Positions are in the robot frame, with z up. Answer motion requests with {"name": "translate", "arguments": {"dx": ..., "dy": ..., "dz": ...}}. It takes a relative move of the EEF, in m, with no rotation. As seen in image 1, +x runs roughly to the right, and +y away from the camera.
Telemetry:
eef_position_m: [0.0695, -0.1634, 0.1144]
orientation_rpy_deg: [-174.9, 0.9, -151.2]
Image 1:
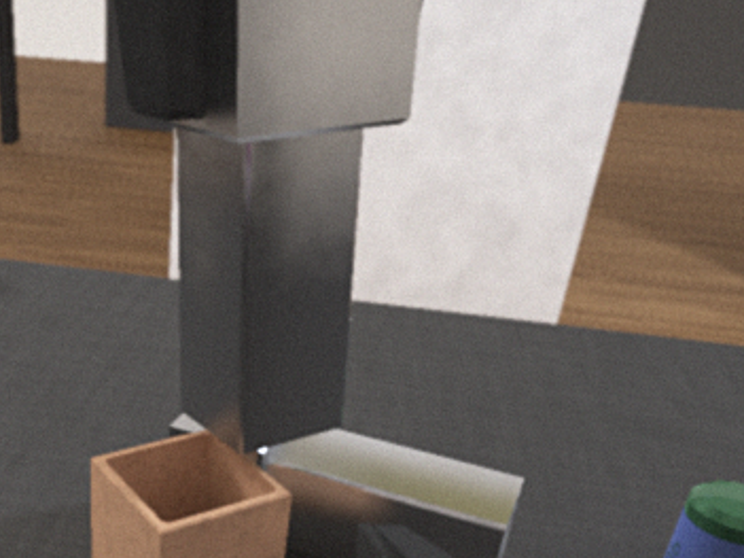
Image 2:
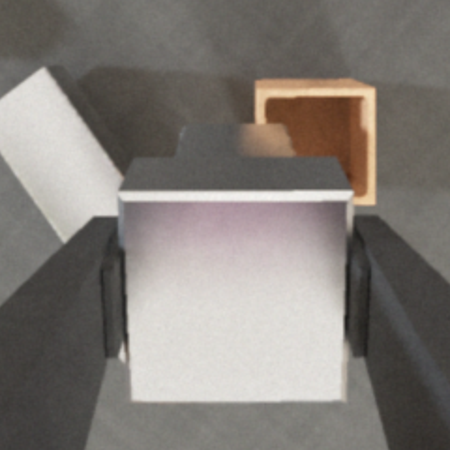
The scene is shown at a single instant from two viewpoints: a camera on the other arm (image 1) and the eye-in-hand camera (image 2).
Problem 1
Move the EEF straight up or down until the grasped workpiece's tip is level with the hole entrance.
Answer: {"name": "translate", "arguments": {"dx": 0.0000, "dy": 0.0000, "dz": -0.0050}}
